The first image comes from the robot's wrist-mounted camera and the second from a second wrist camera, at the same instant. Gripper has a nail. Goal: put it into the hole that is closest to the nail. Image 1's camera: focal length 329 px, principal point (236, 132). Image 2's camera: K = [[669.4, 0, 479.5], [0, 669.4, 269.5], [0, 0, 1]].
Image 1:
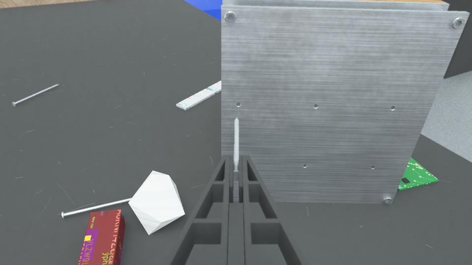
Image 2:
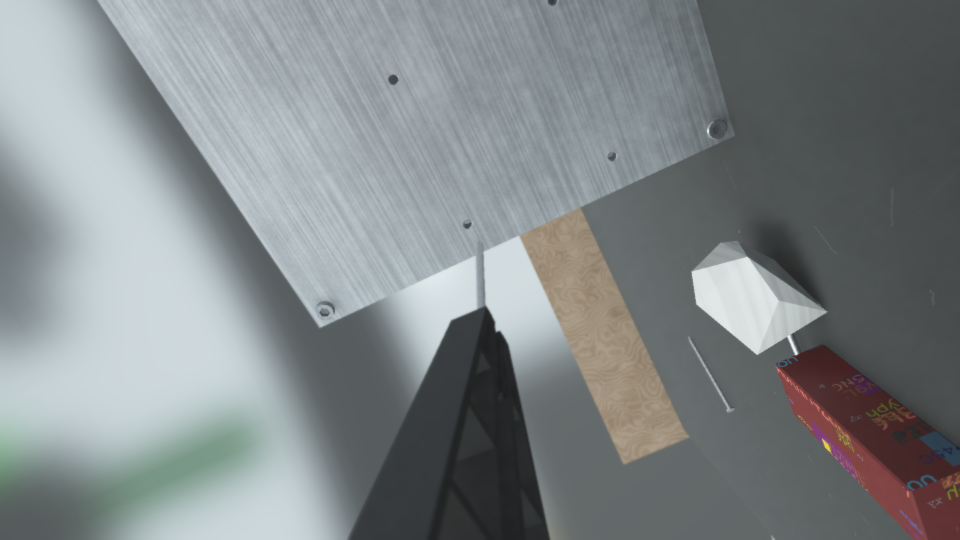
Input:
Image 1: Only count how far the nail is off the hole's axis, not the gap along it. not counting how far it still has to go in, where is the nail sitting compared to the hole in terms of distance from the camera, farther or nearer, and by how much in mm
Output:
farther, 2.3 mm
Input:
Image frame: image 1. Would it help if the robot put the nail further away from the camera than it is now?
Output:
No
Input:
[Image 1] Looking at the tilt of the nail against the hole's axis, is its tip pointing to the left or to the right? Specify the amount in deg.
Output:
0°
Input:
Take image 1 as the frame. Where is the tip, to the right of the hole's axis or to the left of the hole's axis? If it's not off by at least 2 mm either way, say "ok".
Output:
ok
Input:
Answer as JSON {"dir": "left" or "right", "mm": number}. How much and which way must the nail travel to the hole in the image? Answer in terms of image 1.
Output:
{"dir": "right", "mm": 1.2}
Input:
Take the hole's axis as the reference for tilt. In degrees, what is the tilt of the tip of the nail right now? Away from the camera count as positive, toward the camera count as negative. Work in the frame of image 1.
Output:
+5°
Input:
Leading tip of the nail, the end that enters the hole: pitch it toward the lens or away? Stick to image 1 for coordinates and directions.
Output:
Toward the lens
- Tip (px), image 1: (236, 118)
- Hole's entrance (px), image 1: (238, 104)
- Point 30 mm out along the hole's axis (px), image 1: (238, 128)
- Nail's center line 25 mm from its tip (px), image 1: (236, 136)
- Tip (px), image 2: (479, 239)
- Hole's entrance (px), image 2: (467, 224)
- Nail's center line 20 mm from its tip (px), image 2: (480, 269)
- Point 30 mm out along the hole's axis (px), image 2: (475, 261)
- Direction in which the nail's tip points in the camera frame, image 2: [-0.01, -0.47, 0.88]
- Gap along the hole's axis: 13.9 mm
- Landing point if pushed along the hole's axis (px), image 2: (475, 224)
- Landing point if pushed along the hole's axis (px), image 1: (236, 107)
